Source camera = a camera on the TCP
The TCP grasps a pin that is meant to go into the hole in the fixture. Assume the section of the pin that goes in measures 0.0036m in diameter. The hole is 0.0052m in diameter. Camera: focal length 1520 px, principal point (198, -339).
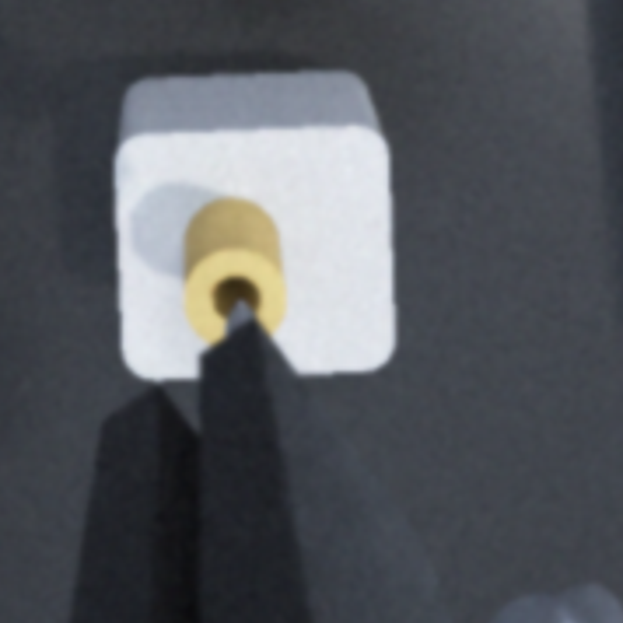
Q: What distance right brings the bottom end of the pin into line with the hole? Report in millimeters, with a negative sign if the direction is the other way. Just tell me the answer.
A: -0.6

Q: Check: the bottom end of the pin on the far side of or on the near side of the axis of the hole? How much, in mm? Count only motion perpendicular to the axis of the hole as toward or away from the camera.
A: Near side, 5.2 mm

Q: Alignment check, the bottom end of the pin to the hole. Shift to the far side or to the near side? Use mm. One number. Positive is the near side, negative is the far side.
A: -5.2

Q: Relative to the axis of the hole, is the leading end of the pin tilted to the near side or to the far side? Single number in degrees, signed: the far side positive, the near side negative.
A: 1

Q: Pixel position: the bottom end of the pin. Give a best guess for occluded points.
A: (241, 302)

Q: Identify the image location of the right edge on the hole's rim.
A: (259, 299)

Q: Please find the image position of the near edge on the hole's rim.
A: (233, 277)

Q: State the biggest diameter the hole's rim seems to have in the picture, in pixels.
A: 48 px

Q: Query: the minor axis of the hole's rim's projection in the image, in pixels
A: 47 px

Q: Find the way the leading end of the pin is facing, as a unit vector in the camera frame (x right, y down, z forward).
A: [-0.01, -0.03, 1.00]

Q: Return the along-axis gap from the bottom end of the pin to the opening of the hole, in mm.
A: 11.1 mm

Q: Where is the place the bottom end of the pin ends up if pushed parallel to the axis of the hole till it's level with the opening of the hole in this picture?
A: (237, 253)
